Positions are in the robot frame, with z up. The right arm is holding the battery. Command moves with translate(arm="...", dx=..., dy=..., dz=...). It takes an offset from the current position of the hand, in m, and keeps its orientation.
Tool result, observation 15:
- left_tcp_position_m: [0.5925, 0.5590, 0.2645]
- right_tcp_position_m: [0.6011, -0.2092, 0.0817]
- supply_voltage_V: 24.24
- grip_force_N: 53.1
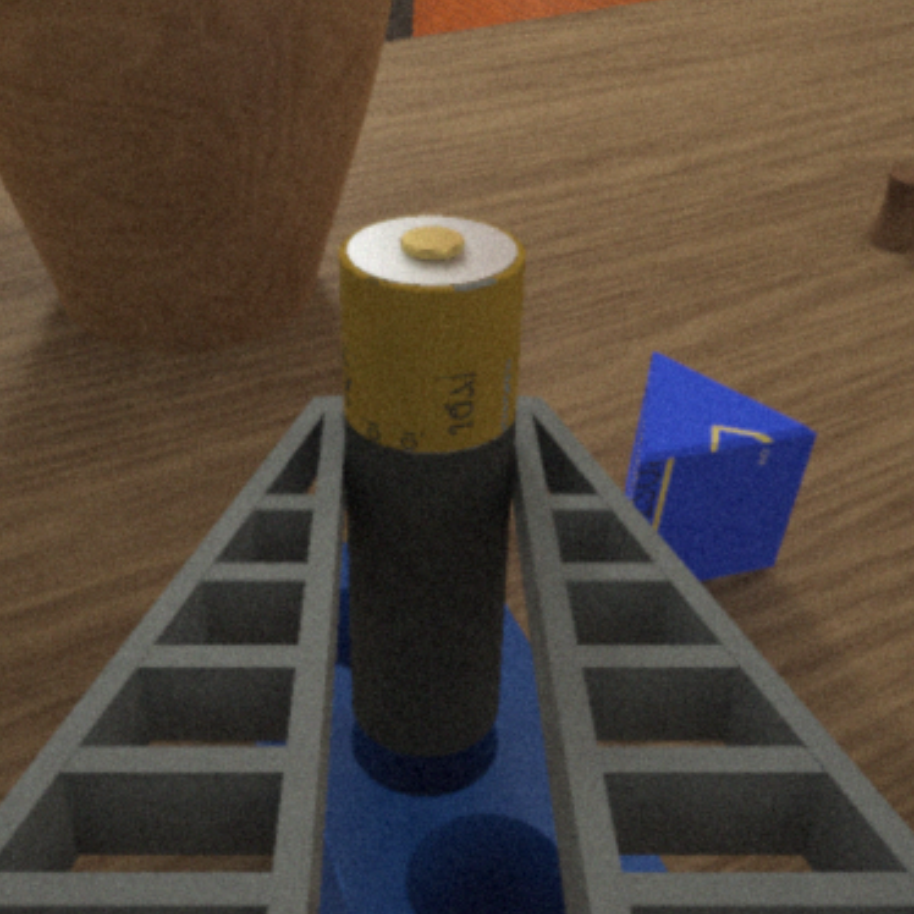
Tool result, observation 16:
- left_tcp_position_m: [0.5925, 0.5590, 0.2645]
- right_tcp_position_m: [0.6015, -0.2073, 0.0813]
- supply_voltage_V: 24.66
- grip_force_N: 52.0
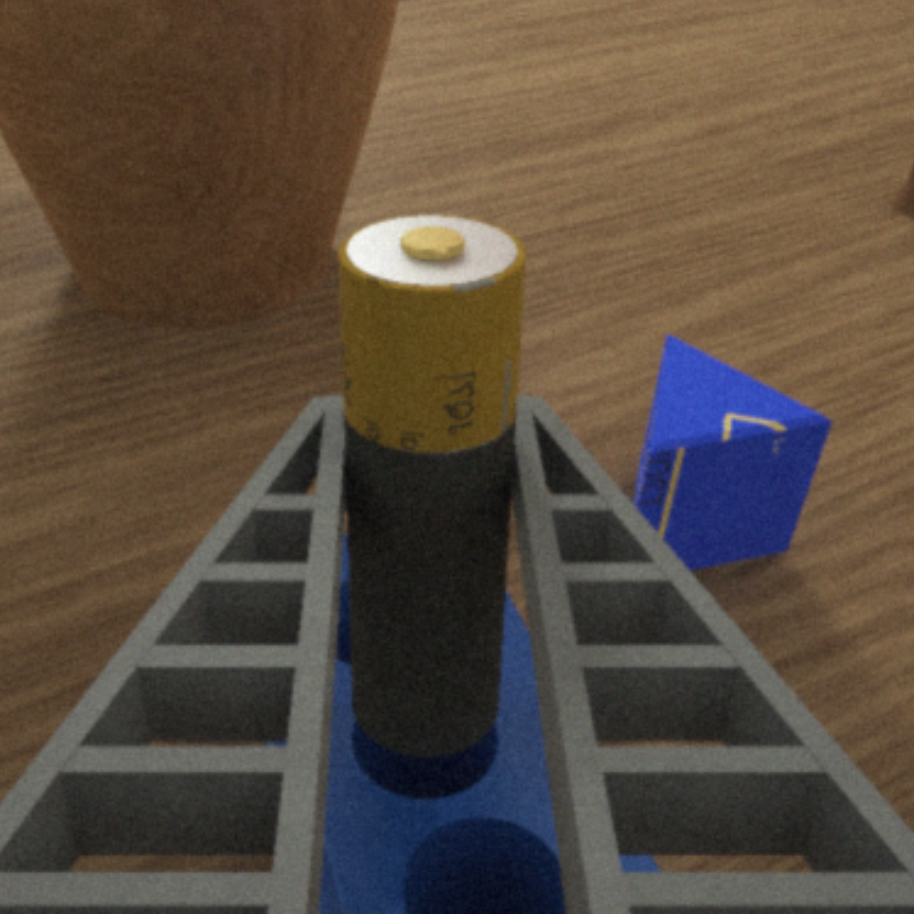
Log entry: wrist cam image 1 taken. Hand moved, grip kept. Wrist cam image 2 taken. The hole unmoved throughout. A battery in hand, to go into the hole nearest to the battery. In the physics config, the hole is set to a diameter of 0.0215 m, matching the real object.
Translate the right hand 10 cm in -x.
translate(arm="right", dx=-0.1000, dy=0.0000, dz=0.0000)
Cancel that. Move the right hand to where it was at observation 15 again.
translate(arm="right", dx=-0.0004, dy=-0.0019, dz=0.0004)
